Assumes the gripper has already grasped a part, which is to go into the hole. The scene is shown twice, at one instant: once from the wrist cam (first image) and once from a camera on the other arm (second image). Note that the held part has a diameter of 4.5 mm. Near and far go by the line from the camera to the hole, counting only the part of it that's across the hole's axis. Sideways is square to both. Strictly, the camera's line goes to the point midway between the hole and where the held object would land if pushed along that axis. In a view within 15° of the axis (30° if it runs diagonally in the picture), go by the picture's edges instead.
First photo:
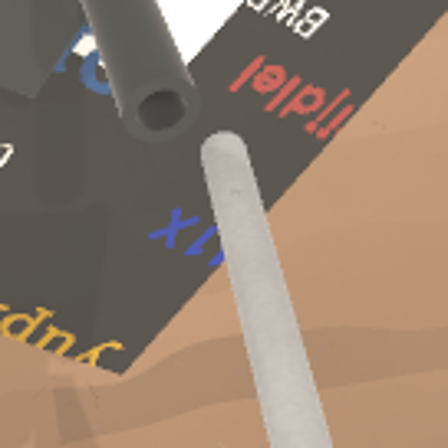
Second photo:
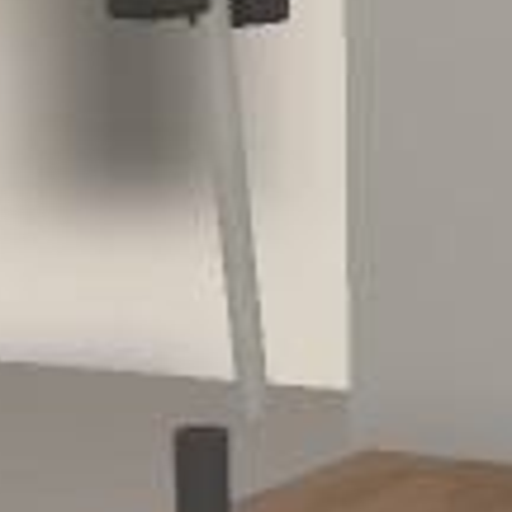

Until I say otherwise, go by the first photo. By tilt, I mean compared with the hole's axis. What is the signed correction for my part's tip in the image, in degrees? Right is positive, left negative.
-5°
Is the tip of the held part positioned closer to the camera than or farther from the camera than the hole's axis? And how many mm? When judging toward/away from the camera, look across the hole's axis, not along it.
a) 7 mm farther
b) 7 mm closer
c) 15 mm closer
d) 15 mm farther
a
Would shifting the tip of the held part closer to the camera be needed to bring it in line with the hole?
yes
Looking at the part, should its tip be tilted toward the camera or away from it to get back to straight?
toward
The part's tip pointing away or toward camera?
away
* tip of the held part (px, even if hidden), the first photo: (220, 141)
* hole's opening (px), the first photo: (161, 110)
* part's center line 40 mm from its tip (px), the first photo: (291, 408)
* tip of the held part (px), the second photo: (256, 424)
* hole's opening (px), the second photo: (200, 429)
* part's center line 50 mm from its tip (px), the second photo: (218, 65)
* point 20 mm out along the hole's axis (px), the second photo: (196, 288)
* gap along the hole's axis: 0 mm
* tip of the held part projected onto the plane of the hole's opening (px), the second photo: (256, 426)
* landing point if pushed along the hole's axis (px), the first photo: (219, 140)
